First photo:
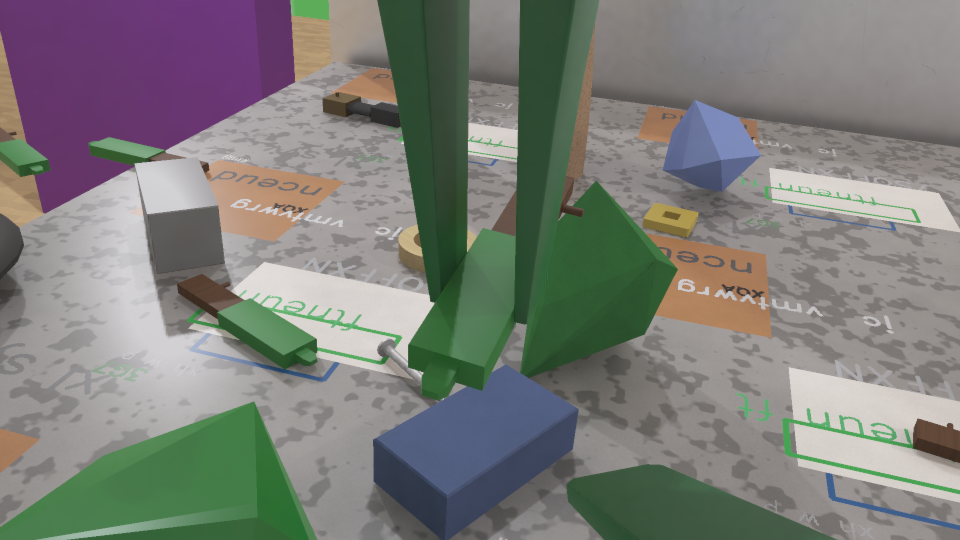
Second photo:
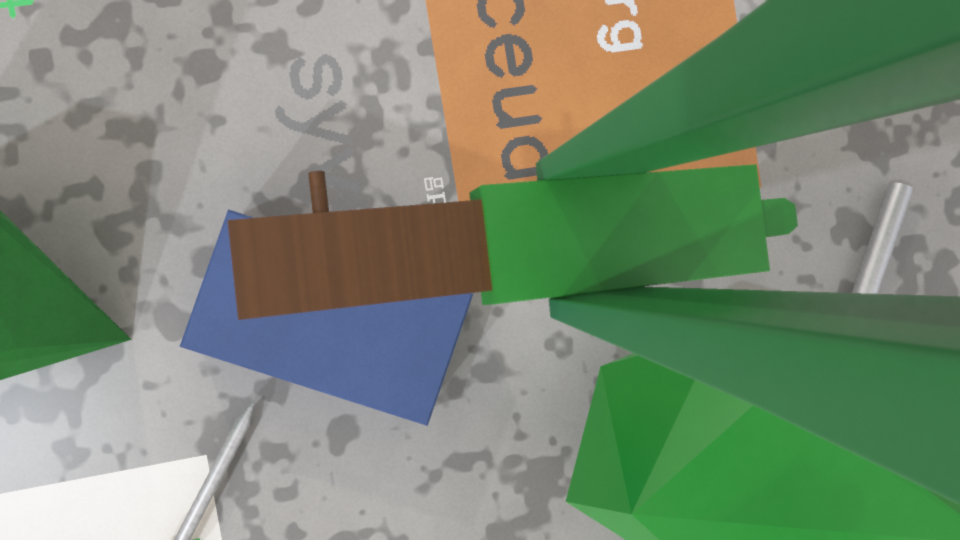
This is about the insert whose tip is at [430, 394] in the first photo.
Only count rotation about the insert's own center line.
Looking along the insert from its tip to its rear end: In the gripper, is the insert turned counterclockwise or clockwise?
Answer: clockwise

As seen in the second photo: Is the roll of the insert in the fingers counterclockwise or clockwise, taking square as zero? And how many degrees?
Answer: counterclockwise, 4 deg
